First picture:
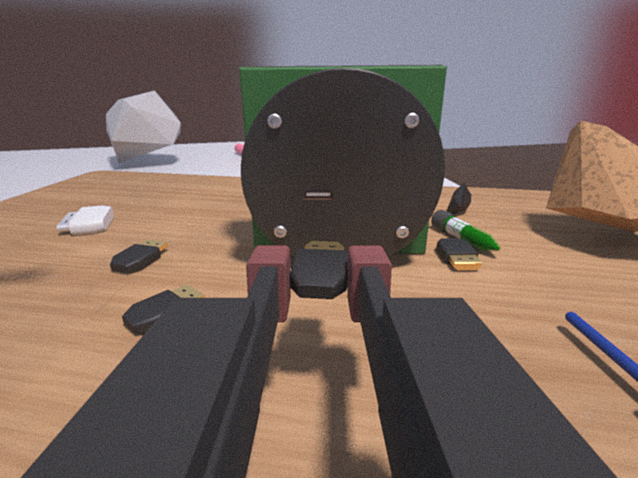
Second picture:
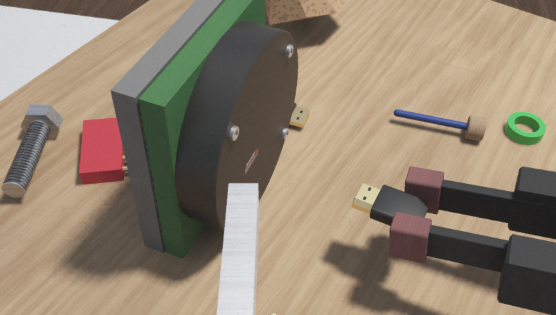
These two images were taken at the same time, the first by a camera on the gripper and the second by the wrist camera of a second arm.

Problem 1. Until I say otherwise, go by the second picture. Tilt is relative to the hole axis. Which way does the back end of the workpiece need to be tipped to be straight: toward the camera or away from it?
The back end needs to be tipped away from the camera.

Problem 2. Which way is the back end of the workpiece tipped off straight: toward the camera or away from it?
The back end is tipped toward the camera.

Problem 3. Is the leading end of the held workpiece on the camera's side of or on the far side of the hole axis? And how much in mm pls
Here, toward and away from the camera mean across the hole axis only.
Far side, 5 mm

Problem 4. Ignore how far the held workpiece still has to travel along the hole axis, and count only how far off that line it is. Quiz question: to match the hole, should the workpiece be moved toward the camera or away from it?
Toward it

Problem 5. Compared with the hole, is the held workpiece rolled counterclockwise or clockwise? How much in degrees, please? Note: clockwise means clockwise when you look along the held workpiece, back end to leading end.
0 deg

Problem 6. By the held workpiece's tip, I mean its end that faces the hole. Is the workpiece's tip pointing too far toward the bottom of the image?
No

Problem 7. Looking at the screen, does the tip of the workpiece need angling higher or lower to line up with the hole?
Lower
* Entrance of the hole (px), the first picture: (318, 194)
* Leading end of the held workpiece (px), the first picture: (324, 246)
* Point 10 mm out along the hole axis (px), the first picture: (317, 201)
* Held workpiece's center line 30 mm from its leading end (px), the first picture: (316, 290)
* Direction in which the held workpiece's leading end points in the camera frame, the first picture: [0.09, -0.41, 0.91]
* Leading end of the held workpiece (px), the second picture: (357, 193)
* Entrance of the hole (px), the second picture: (251, 160)
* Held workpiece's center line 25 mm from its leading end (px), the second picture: (410, 213)
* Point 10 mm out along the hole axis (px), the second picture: (271, 166)
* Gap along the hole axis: 51 mm
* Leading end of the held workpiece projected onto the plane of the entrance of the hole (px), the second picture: (254, 160)
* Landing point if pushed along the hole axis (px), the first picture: (326, 202)
